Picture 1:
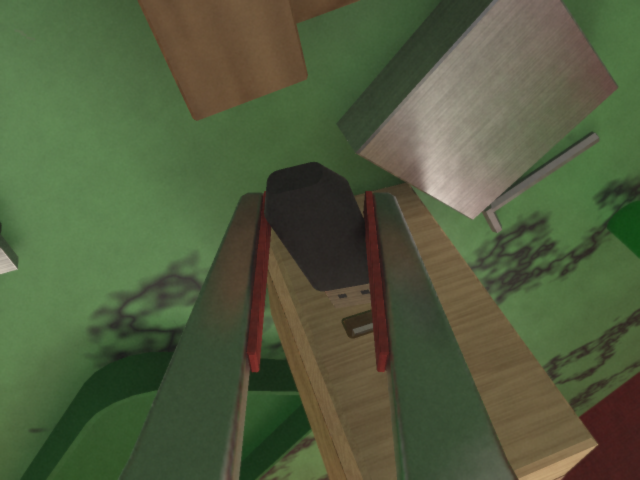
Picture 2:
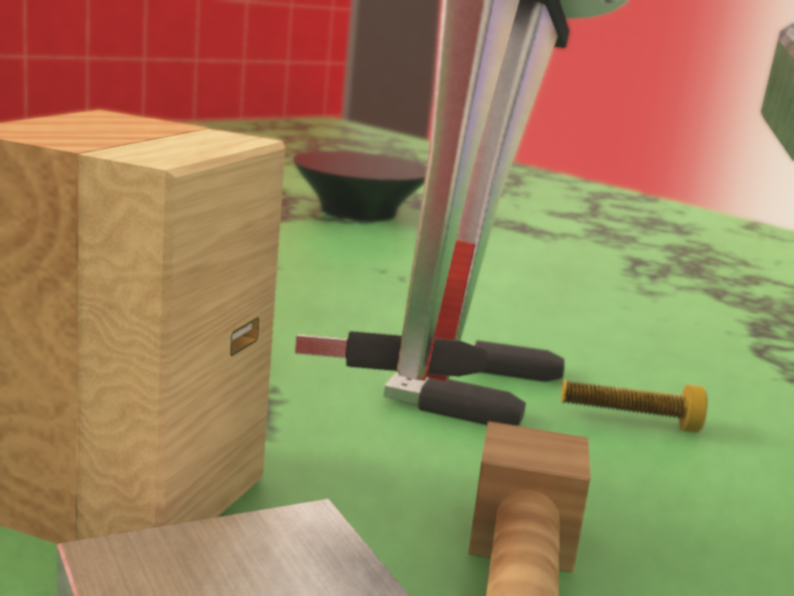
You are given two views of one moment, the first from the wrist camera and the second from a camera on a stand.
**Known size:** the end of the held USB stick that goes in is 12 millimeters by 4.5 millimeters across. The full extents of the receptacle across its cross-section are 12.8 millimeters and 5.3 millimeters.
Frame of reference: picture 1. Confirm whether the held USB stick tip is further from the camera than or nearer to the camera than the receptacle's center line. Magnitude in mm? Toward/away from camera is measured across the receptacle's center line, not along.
nearer, 1.4 mm

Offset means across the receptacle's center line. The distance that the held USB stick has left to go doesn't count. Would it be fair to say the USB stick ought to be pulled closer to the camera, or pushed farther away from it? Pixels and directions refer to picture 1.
pushed

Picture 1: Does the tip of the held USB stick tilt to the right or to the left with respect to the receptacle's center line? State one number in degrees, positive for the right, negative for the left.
16.6

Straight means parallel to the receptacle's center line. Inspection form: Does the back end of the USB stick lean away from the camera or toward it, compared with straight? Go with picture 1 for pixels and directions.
The back end leans 10.5° toward the camera.

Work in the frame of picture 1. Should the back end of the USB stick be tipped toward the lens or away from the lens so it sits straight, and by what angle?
Away from the lens, 10.5°

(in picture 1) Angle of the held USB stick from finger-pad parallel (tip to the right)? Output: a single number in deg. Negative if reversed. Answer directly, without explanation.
18.0

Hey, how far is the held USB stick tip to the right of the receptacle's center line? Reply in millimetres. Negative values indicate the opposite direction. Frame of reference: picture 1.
-3.3

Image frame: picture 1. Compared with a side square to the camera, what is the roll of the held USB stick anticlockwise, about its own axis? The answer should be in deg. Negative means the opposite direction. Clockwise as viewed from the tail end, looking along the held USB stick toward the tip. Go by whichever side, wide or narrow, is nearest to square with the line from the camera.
-21.6

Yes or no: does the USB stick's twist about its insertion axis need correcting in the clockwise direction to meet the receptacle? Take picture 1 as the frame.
No
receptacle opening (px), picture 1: [369, 321]
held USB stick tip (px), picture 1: [359, 296]
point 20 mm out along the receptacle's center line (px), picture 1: [376, 272]
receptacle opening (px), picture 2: [244, 336]
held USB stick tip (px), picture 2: [297, 343]
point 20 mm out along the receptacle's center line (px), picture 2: [321, 354]
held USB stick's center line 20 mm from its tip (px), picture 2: [381, 351]
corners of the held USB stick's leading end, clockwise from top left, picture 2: [296, 334], [300, 334], [298, 353], [294, 353]
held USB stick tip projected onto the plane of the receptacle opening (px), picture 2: [251, 333]
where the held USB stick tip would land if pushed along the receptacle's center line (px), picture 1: [356, 324]
